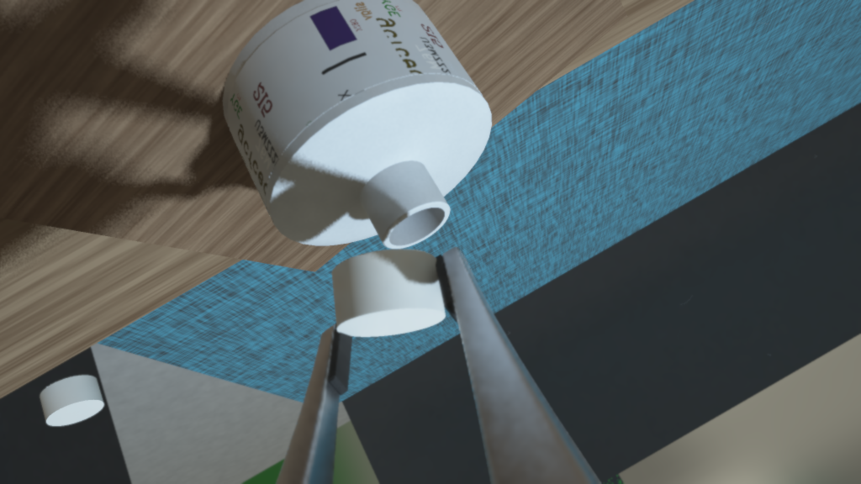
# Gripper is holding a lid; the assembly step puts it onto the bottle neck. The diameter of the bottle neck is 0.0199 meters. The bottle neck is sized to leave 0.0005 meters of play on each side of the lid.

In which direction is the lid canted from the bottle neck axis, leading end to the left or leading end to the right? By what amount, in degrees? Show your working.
Leading end at (384, 267)
10 mm back along its center line: (389, 309)
If it were straight, that would be at (404, 303)
The difference has a component of 15.5 px to the left
At about 4.5 px/mm, that's 15.5 / 4.5 = 3.4 mm
Its back end leans asin(3.4 / 10) = 20° that way, so its leading end points to the right
Answer: 20° right
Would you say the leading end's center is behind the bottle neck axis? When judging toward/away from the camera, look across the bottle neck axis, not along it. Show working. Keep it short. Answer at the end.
Leading end at (384, 267), bottle neck at (417, 227)
Gap along the axis ≈ 12.4 mm
Pushed straight on, it lands at (361, 224)
Its miss has a component of 29.1 px toward the viewer
Scale that way ≈ 1.75 px/mm
Offset = 29.1 / 1.75 = 16.6 mm
Answer: No
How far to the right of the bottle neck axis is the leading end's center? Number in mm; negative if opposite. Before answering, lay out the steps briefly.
Leading end at (384, 267), bottle neck at (417, 227)
Gap along the axis ≈ 12.4 mm
Pushed straight on, it lands at (361, 224)
Its miss has a component of 47.0 px to the left
Scale that way ≈ 4.03 px/mm
Offset = 47.0 / 4.03 = 11.7 mm
Answer: -11.7
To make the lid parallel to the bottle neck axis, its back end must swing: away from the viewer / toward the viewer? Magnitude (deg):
2° toward
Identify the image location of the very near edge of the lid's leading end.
(372, 251)
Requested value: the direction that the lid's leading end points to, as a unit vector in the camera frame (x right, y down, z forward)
[-0.14, -0.93, 0.34]
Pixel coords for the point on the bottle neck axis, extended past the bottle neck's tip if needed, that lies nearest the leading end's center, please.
(439, 265)
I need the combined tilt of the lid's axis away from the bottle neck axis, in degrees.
20
